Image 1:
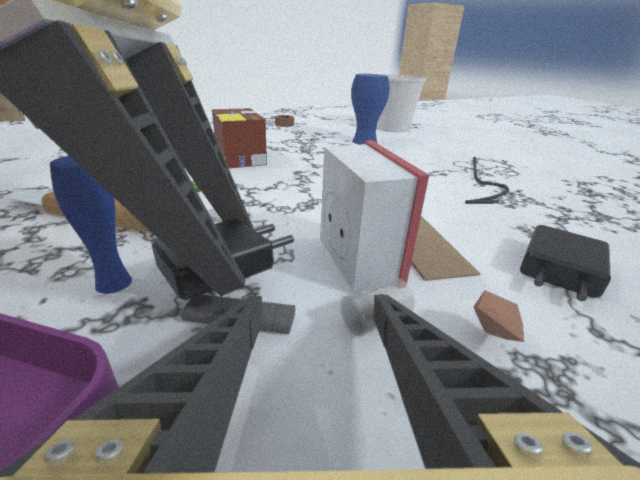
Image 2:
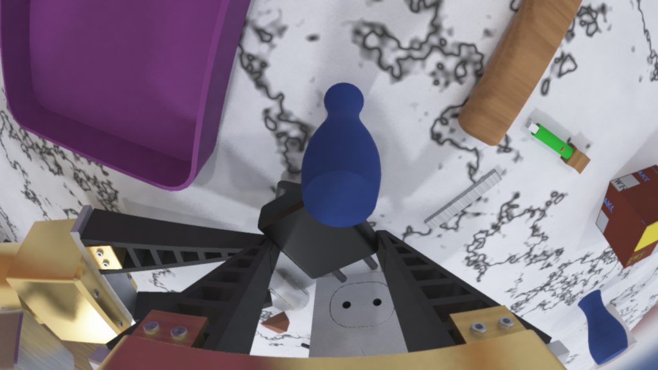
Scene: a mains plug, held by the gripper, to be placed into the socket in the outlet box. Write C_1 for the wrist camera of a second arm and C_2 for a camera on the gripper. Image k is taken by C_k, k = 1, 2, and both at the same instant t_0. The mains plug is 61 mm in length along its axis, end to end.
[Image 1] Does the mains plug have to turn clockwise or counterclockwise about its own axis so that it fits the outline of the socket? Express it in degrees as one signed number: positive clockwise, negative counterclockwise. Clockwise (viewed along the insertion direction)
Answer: 6

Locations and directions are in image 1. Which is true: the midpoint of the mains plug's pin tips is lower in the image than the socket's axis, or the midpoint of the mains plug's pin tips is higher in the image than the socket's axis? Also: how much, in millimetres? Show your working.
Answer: Tip at (282, 232), socket at (335, 225)
Gap along the axis ≈ 29.3 mm
Pushed straight in, it lands at (333, 226)
Its miss has a component of 1.2 px down in the image
Scale that way ≈ 1.8 px/mm
Offset = 1.2 / 1.8 = 0.7 mm
So: 0.7 mm lower

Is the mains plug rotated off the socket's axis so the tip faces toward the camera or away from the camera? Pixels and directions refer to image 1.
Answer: Away

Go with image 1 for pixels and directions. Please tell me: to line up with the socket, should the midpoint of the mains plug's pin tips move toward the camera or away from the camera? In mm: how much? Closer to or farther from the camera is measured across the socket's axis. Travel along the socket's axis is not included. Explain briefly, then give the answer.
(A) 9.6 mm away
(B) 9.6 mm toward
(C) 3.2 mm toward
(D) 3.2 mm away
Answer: Image 1: tip at (282, 232), socket at (335, 225)
Image 2: tip at (359, 273), socket at (361, 303)
Let g be the gap along the axis, d the offset away from image 1's camera, and s the offset downward in image 1
s ≈ 0.7 mm
In image 1 it looks 28.7 mm out along the axis: 0.94 g + 0.33 d = 28.7
In image 2 it looks 2.8 mm across the axis (right is positive): 0.95 d - 0.3 s = 2.8
Solving: g = 29.4 mm, d = 3.2 mm
So: C

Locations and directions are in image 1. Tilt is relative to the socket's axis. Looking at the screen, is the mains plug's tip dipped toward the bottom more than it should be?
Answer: No

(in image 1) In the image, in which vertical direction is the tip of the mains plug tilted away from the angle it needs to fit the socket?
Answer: Up
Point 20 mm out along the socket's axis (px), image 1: (300, 229)
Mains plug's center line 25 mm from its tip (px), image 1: (240, 246)
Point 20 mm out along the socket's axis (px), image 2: (357, 286)
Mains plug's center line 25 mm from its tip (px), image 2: (335, 247)
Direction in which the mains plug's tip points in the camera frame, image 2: [0.53, 0.70, 0.49]
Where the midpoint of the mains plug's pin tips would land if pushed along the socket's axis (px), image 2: (365, 300)

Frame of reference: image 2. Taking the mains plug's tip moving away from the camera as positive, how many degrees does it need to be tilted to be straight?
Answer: 4°

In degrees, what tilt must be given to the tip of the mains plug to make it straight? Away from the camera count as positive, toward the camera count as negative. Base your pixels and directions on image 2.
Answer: +4°

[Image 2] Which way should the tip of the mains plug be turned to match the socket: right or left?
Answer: Left

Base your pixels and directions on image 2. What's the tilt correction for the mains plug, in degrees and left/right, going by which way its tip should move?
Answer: 19° left
